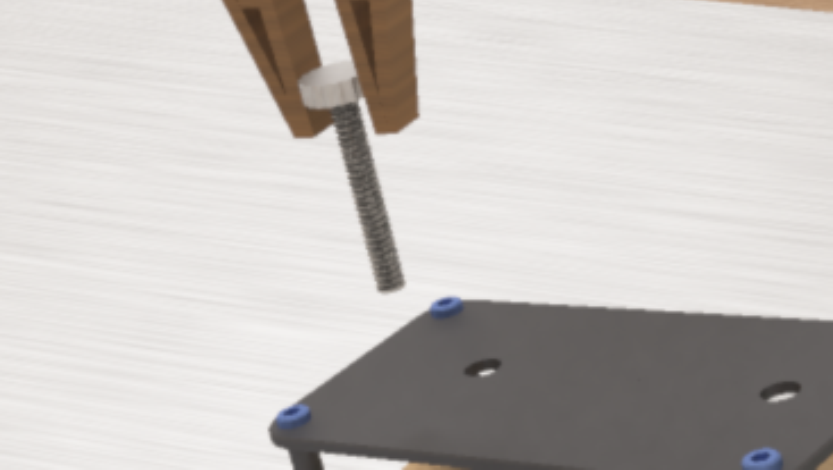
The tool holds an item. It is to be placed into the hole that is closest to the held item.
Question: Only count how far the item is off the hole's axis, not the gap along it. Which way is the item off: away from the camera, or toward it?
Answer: toward

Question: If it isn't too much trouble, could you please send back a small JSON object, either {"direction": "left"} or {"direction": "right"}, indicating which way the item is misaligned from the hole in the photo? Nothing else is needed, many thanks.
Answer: {"direction": "left"}

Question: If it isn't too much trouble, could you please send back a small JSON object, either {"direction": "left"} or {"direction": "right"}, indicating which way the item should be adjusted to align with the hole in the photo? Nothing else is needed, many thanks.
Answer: {"direction": "right"}
